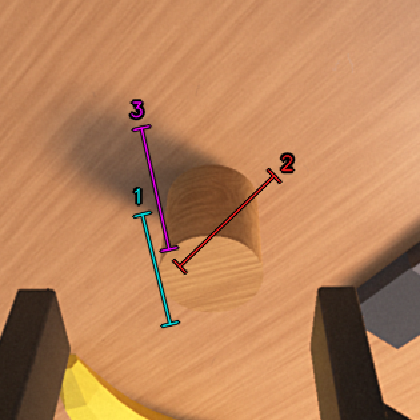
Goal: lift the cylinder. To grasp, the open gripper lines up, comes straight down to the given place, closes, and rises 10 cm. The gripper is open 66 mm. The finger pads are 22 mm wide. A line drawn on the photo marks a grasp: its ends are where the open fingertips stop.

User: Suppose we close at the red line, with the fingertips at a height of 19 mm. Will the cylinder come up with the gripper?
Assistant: Yes.
